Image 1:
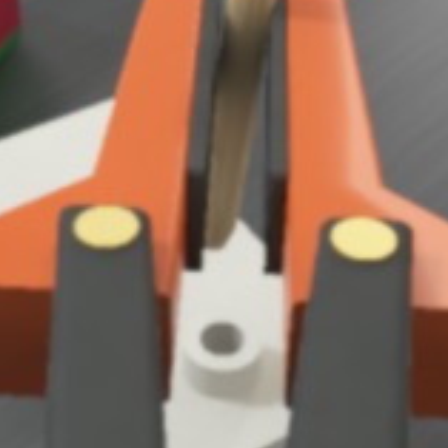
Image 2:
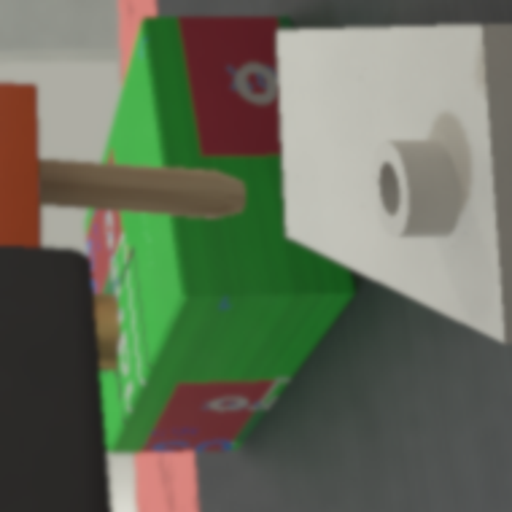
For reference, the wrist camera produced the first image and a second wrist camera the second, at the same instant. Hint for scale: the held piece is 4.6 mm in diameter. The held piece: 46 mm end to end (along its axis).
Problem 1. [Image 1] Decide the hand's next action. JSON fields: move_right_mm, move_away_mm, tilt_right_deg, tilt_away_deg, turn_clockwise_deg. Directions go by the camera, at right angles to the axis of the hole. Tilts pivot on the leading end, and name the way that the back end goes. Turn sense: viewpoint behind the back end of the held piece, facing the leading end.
{"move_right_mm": 1.5, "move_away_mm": -0.9, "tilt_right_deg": -5, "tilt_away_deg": -1, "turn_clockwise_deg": 0}
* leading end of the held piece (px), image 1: (213, 241)
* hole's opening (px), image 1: (222, 338)
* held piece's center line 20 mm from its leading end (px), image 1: (235, 101)
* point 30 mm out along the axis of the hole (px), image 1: (229, 146)
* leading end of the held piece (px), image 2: (240, 196)
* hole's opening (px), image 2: (389, 188)
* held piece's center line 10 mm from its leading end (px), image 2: (144, 189)
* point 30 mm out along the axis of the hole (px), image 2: (98, 193)
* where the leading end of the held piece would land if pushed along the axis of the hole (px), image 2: (383, 193)
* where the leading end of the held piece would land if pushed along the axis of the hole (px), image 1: (210, 332)
